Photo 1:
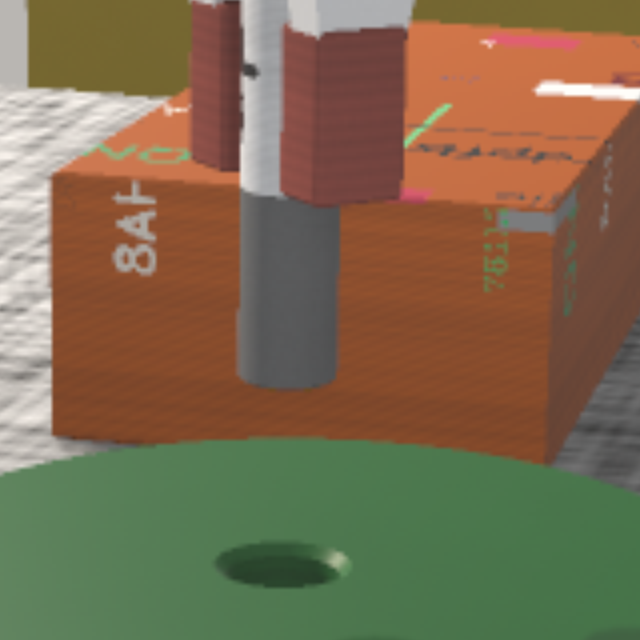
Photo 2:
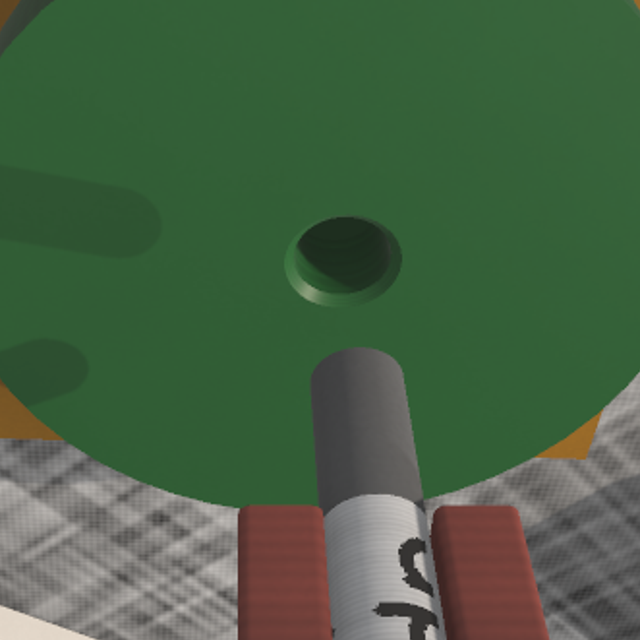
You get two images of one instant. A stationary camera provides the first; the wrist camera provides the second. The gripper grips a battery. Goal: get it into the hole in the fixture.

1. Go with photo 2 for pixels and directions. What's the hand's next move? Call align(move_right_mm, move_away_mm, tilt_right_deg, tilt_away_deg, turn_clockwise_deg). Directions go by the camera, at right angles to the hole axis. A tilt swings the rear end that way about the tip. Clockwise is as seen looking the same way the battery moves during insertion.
align(0.0, -0.3, 0, 0, 0)

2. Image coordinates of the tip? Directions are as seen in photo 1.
x=287, y=378

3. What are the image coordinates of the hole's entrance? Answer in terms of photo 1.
x=282, y=564

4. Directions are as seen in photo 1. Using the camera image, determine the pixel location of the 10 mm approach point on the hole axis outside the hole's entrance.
x=284, y=476

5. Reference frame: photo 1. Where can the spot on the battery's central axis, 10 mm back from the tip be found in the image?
x=289, y=287

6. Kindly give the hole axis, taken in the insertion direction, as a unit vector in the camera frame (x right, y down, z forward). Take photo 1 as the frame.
[-0.04, 0.96, 0.28]

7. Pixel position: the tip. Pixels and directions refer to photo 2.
x=356, y=379

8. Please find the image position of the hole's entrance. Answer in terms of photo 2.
x=343, y=262

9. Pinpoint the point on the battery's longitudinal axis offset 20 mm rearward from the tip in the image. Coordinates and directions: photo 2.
x=373, y=521

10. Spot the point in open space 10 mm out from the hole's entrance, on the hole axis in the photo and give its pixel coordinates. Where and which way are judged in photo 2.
x=349, y=313

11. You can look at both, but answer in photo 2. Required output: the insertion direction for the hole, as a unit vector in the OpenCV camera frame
[0.00, -0.61, 0.79]

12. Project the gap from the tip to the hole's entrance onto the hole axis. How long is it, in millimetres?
21.0 mm

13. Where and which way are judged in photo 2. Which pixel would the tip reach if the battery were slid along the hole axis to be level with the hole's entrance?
x=343, y=264

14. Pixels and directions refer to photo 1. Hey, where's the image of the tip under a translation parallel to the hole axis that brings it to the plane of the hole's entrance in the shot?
x=284, y=563
